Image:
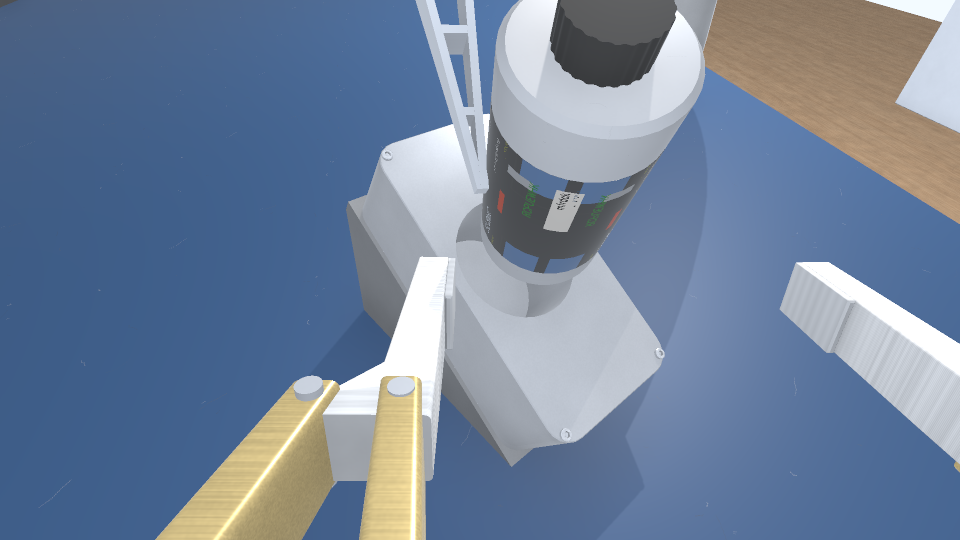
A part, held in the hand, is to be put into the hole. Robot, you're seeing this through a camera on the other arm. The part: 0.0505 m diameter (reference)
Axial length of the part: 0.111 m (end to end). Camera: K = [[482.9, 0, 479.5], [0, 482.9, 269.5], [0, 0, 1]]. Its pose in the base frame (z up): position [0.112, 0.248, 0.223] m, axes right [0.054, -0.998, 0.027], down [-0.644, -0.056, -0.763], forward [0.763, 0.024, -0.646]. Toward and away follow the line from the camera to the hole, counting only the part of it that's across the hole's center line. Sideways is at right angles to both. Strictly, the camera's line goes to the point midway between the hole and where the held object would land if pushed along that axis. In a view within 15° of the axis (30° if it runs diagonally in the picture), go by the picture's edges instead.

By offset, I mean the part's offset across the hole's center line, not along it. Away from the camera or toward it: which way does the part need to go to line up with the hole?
toward
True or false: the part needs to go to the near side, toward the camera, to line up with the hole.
True
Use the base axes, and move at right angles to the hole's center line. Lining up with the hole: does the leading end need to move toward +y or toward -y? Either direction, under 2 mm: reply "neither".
neither
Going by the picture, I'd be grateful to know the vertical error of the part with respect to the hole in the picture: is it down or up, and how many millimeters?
Up, 1.1 mm
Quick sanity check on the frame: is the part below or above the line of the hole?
Above
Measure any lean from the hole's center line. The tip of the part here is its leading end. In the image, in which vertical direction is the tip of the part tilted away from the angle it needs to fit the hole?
Down
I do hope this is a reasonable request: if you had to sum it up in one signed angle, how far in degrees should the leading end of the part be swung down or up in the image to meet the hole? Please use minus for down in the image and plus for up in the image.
+12°
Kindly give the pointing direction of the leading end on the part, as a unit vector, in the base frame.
[0.47, 0.04, -0.88]
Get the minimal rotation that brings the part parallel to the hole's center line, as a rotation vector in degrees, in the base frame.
[17, 4, 9]
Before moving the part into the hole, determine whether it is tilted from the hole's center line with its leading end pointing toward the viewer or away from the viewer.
away
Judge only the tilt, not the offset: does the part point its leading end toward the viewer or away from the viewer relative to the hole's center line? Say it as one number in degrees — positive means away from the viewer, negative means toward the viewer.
15
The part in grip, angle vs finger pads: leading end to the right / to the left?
right
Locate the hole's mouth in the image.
(517, 255)
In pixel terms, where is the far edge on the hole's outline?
(552, 221)
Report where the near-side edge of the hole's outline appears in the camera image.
(476, 293)
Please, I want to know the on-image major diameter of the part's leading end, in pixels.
109 px
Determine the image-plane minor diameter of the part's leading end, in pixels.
96 px
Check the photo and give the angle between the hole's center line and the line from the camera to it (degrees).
36°
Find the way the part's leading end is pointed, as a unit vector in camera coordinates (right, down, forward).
[-0.04, 0.37, 0.93]
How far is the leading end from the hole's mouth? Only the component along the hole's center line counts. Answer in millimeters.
21.0 mm
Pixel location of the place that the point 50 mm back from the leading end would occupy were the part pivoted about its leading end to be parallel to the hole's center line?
(609, 165)
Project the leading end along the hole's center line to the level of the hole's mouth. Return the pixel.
(517, 251)
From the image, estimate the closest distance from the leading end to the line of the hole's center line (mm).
2.3 mm
